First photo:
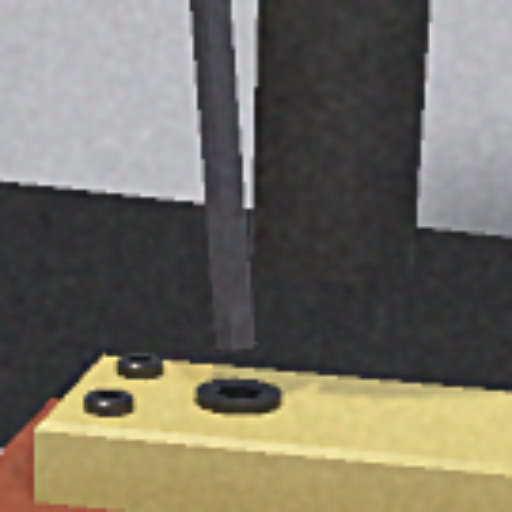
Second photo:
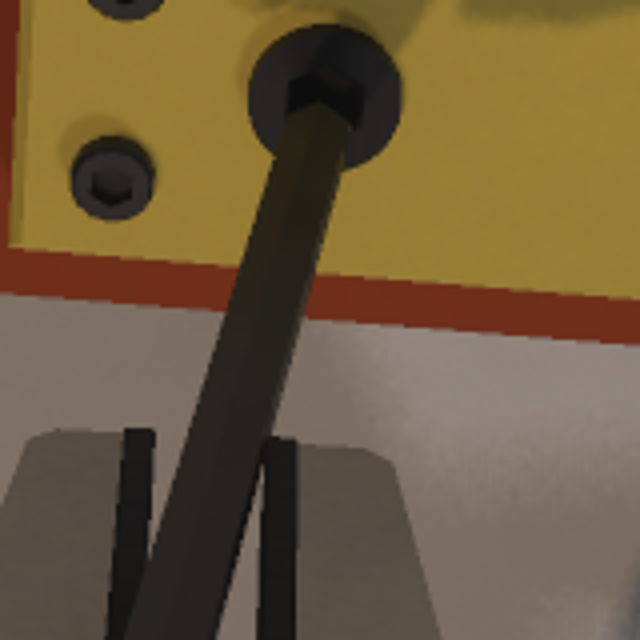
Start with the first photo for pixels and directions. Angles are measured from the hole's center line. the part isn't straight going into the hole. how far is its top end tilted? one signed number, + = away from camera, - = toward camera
+6°

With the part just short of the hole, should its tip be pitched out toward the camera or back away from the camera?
Back away from the camera

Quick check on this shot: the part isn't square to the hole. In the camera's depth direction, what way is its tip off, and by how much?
Toward the camera, 6°

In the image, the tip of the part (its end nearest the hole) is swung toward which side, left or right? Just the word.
right

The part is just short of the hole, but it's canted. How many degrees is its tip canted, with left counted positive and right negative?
-6°
